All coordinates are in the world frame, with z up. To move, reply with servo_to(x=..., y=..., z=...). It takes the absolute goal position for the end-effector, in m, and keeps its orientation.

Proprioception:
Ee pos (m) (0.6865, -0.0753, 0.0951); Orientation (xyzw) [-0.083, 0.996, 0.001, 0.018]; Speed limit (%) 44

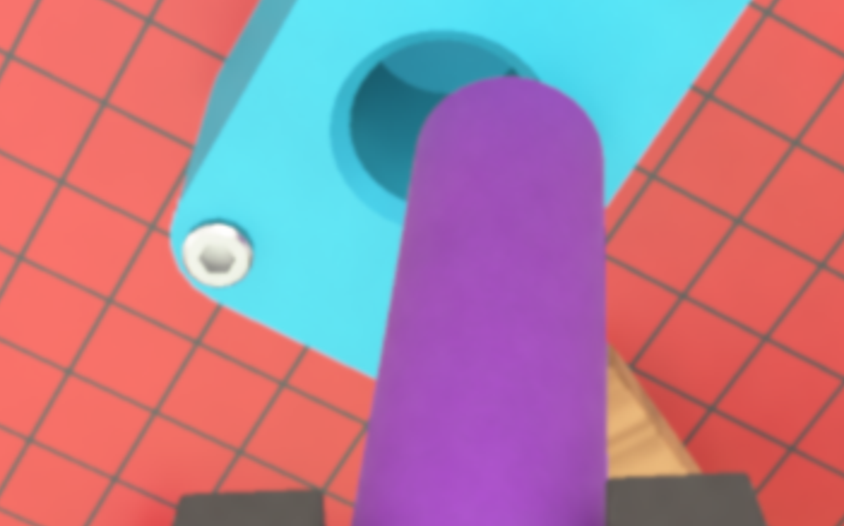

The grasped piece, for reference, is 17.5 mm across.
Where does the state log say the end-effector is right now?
(0.6865, -0.0753, 0.0951)
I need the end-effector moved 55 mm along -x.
servo_to(x=0.6315, y=-0.0753, z=0.0951)
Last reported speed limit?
44%
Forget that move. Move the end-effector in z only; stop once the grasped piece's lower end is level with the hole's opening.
servo_to(x=0.6865, y=-0.0753, z=0.0925)
